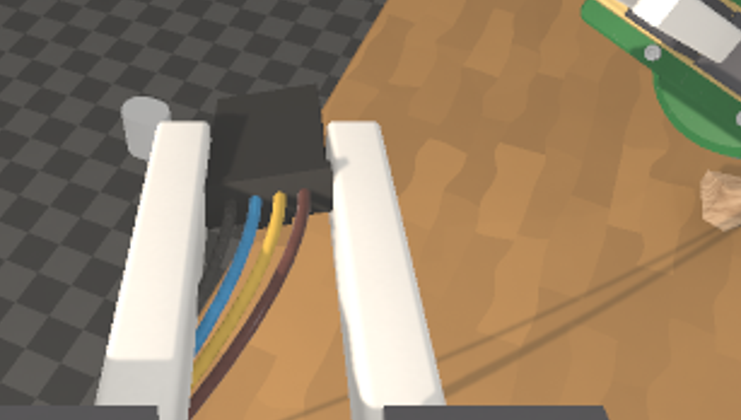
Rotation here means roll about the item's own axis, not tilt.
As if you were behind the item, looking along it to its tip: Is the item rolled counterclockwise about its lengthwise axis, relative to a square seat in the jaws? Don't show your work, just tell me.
yes

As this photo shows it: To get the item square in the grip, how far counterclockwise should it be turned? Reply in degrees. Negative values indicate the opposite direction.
-10
